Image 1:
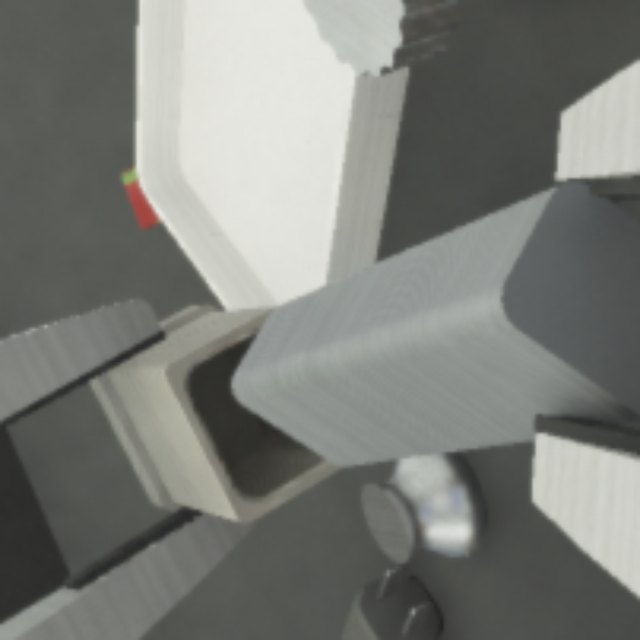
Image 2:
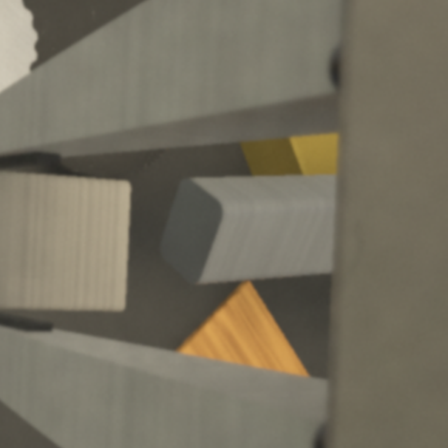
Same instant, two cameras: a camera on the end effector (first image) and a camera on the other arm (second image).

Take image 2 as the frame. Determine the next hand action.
Swing the grasped peg's rear end 5° toward the bottom of the picture and 3° to the near side, pivoting on its tip. Roll it 29° clockwise, as seen from its rear end. Shift the grasped peg 4.5 mm toward the bottom of the picture and 2.3 mm to the near side. Then slide it straight in.
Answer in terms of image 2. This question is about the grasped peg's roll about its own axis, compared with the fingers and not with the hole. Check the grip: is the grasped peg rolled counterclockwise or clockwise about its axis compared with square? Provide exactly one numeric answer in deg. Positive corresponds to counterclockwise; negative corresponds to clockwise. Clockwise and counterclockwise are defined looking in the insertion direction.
-29
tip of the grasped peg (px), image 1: (316, 384)
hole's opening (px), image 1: (263, 413)
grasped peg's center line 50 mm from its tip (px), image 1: (453, 346)
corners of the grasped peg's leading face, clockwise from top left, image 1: (281, 294), (405, 377), (351, 475), (222, 392)
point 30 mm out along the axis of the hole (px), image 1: (326, 419)
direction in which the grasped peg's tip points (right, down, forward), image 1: [-0.43, 0.16, 0.89]
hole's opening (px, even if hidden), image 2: (100, 245)
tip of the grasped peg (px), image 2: (189, 231)
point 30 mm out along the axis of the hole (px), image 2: (208, 250)
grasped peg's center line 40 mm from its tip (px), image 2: (313, 224)
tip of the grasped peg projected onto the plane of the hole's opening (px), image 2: (96, 225)
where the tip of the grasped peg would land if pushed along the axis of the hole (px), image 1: (262, 382)
